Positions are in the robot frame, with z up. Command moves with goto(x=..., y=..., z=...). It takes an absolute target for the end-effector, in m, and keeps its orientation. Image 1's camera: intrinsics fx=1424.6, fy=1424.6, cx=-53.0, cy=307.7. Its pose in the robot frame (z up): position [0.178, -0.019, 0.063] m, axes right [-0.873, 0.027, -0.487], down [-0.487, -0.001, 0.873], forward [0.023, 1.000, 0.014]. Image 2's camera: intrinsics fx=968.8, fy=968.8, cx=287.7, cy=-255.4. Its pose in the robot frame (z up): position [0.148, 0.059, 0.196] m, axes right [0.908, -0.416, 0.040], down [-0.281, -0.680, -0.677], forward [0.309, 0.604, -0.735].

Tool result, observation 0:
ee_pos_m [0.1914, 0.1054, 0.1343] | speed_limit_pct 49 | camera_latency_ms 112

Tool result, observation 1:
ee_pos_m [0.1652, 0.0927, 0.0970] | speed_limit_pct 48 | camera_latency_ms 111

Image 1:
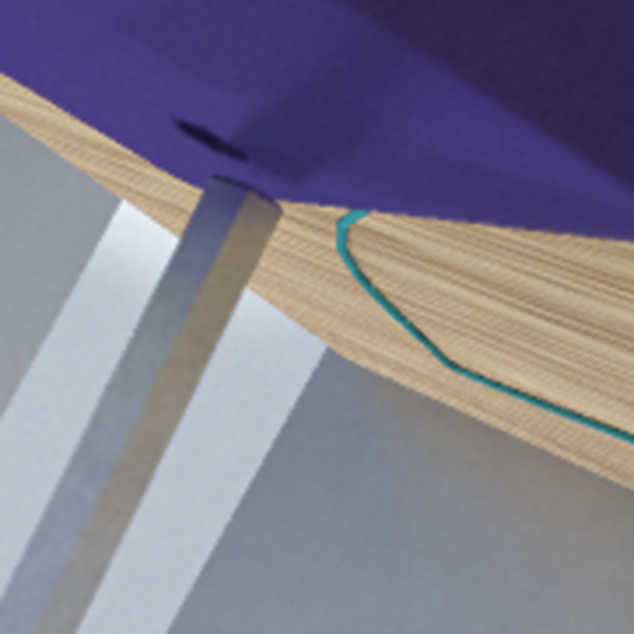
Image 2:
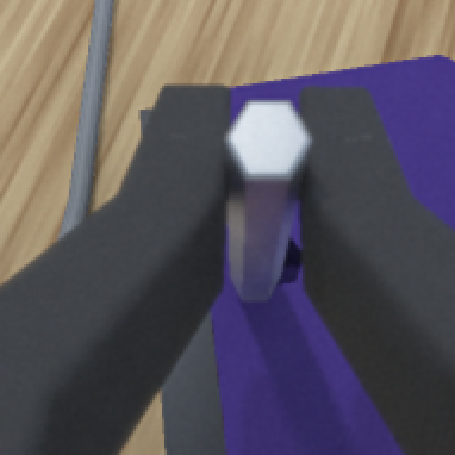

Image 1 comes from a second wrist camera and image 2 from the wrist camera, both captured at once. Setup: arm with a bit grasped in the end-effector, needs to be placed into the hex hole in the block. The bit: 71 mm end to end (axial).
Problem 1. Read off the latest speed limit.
48%
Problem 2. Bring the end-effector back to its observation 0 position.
goto(x=0.1914, y=0.1054, z=0.1343)
